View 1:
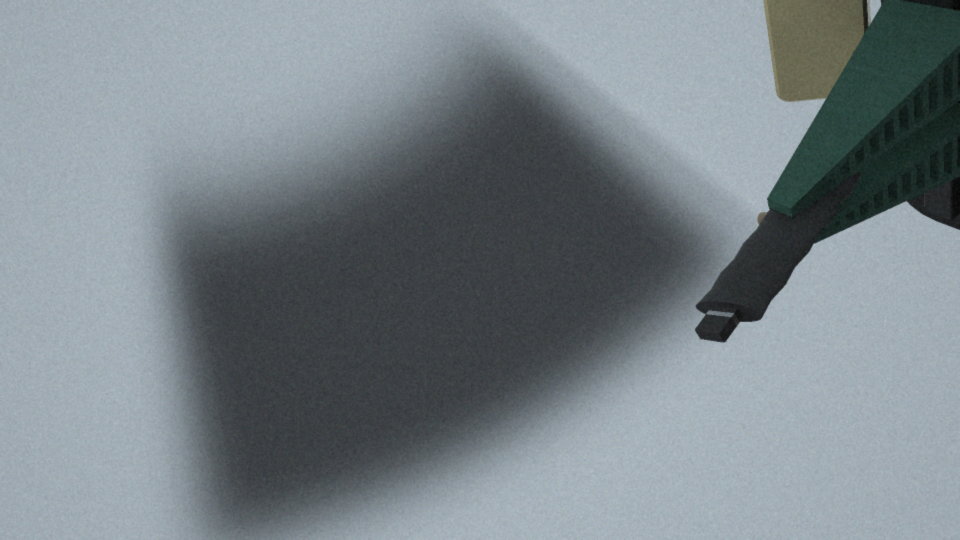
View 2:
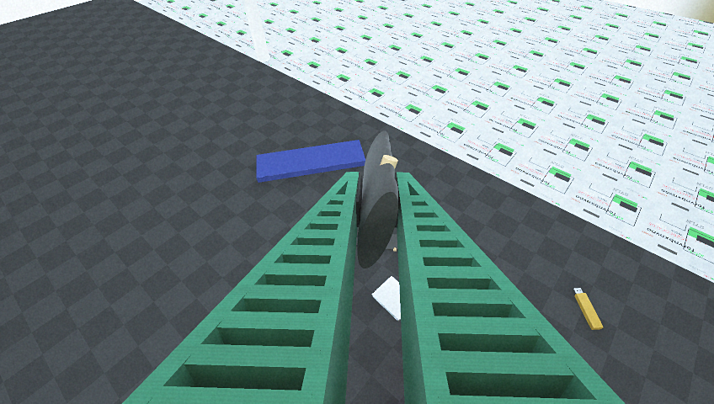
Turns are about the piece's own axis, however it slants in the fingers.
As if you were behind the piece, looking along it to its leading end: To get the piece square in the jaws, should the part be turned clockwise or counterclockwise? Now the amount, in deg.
counterclockwise, 18°

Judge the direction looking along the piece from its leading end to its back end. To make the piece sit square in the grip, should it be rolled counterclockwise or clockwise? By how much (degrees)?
clockwise, 18°

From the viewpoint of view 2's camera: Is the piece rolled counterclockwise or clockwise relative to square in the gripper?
clockwise

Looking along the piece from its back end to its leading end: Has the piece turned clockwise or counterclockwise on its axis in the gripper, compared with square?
clockwise
